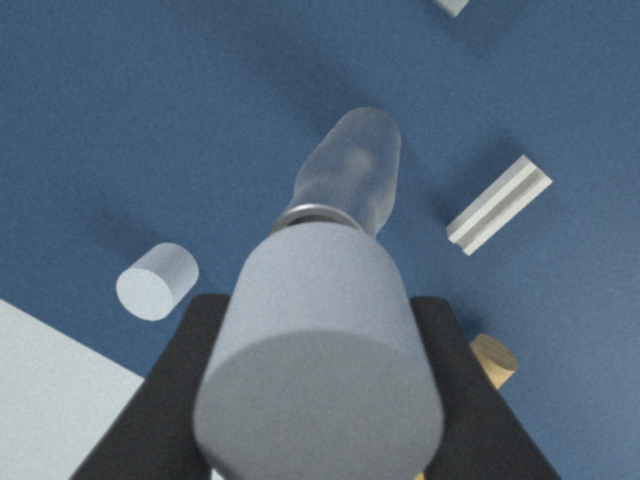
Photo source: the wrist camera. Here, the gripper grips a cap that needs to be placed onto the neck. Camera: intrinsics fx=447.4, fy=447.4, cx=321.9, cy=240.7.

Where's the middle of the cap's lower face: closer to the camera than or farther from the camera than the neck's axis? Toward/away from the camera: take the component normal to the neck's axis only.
Closer
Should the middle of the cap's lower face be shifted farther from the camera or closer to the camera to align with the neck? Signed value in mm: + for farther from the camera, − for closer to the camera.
1
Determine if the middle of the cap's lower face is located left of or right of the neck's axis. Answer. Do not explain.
Right
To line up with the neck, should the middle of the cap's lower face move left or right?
Left
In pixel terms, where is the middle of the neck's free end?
(317, 255)
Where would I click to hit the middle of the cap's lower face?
(320, 297)
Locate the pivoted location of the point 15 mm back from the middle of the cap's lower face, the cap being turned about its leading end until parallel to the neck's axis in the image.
(297, 361)
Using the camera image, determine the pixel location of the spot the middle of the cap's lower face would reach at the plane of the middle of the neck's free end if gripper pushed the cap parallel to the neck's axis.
(334, 256)
